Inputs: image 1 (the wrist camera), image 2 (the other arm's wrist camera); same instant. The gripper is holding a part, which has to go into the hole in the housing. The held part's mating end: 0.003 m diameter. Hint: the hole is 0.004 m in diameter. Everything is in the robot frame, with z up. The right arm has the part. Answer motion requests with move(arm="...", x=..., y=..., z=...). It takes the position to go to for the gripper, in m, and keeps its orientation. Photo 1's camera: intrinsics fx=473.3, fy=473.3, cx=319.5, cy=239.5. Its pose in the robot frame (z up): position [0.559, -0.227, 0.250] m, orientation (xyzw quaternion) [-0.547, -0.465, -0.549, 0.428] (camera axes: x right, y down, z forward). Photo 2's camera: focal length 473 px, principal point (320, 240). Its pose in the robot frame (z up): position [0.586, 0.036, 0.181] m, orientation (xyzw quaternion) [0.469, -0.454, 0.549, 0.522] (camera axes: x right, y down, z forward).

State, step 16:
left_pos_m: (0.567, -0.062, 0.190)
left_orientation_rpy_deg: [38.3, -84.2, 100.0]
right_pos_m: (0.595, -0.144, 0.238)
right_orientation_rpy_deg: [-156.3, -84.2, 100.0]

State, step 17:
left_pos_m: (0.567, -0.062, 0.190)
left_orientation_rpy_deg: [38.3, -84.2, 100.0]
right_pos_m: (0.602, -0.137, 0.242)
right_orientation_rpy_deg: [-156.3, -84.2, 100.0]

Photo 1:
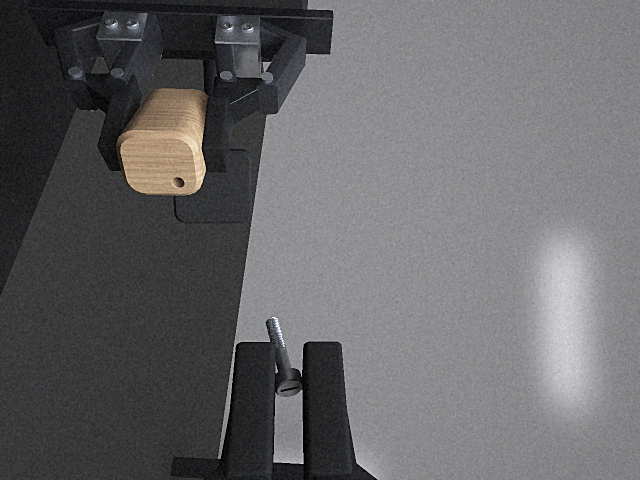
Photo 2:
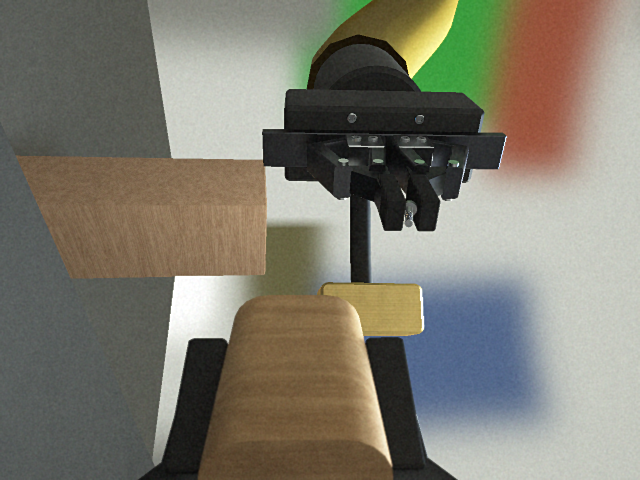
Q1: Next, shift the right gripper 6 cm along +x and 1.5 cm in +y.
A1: move(arm="right", x=0.662, y=-0.122, z=0.242)
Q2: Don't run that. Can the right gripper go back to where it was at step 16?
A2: move(arm="right", x=0.595, y=-0.144, z=0.238)
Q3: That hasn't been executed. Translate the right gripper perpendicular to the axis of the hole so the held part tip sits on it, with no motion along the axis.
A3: move(arm="right", x=0.607, y=-0.138, z=0.208)
